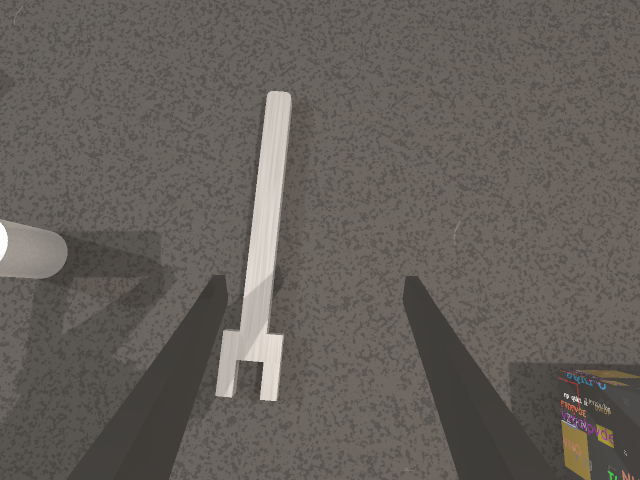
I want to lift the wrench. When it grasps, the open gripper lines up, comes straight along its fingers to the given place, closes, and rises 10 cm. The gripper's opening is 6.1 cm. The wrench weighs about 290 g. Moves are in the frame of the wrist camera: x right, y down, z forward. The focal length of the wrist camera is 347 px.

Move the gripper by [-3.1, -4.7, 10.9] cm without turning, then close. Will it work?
Yes

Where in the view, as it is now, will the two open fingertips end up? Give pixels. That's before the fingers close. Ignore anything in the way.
[224, 193] and [317, 194]
